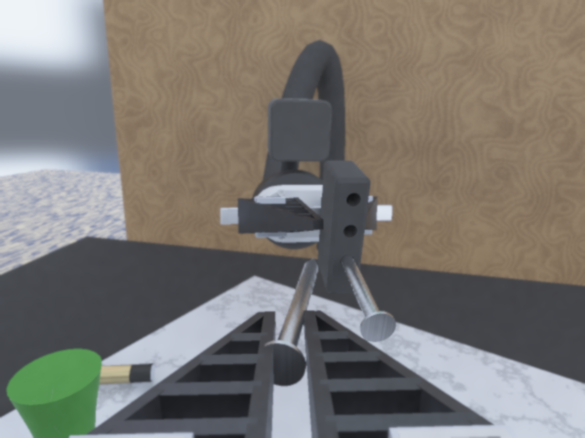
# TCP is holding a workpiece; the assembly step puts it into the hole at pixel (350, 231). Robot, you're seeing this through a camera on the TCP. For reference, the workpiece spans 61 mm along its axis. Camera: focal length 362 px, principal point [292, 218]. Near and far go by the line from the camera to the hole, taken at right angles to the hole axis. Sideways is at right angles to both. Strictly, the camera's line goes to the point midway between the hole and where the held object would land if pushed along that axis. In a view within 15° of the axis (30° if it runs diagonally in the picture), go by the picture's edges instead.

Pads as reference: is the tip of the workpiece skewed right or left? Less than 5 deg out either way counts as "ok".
Right

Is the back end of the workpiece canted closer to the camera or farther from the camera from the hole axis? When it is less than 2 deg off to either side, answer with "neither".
Closer

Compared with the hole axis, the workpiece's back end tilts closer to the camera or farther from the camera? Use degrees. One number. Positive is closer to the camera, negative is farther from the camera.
14

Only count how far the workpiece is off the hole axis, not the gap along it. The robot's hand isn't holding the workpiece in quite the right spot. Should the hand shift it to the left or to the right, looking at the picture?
It should shift it to the right.

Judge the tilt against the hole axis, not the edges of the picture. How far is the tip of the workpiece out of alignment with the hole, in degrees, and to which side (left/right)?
11 degrees, right
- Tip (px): [313, 259]
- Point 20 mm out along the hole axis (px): [364, 257]
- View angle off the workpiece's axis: 24 deg
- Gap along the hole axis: 6.9 mm
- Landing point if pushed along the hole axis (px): [311, 250]
